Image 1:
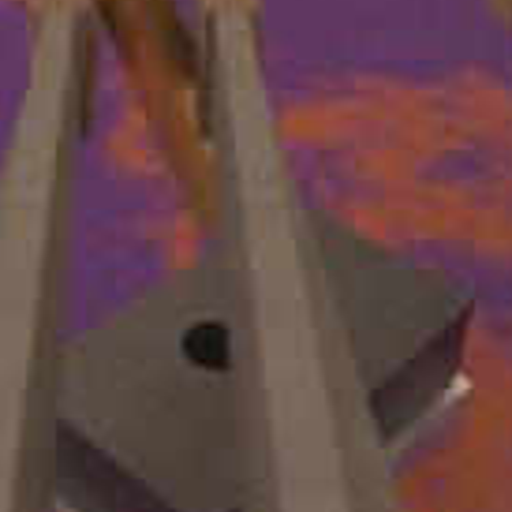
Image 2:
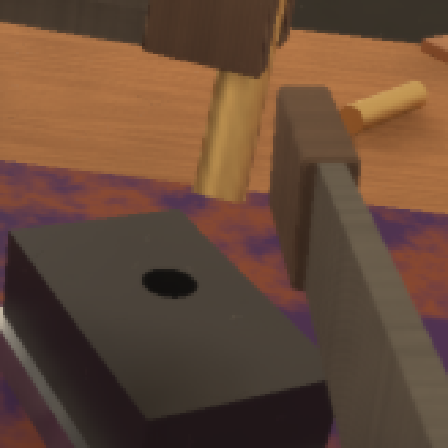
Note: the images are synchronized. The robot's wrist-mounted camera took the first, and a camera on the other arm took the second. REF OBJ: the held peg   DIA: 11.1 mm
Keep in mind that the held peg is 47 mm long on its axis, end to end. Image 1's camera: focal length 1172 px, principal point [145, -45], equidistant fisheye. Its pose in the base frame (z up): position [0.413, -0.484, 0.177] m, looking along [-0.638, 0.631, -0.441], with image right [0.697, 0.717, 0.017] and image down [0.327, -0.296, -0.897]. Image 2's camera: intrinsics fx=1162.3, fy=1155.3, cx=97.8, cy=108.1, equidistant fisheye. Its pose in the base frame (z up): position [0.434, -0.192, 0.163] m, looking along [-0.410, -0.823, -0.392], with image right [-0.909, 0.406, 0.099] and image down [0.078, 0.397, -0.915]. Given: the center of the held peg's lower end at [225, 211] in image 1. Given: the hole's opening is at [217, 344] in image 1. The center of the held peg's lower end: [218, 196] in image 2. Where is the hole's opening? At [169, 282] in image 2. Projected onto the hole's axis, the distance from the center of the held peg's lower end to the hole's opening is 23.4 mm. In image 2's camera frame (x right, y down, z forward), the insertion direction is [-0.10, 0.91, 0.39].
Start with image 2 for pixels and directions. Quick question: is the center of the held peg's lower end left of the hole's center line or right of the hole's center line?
Right
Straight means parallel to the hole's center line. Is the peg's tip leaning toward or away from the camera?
It's leaning toward the camera.
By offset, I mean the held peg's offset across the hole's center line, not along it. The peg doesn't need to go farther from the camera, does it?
Yes, it does.
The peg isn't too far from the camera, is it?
No, it isn't.
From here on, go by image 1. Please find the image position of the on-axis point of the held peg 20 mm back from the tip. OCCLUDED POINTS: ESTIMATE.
[185, 118]
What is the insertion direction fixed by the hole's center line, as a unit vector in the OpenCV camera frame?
[-0.02, 0.90, 0.44]
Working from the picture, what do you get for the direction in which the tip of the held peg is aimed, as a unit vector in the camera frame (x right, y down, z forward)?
[0.34, 0.83, 0.43]
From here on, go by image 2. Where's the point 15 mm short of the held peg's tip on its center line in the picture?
[233, 124]
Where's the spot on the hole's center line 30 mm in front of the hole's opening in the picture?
[188, 158]
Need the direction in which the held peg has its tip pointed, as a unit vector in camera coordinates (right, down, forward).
[-0.19, 0.98, 0.05]
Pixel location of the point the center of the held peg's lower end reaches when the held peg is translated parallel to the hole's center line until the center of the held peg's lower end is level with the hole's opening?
[202, 292]
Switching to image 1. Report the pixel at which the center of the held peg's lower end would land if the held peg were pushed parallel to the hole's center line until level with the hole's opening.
[217, 314]
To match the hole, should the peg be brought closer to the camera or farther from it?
Closer
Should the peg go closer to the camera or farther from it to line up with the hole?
Closer
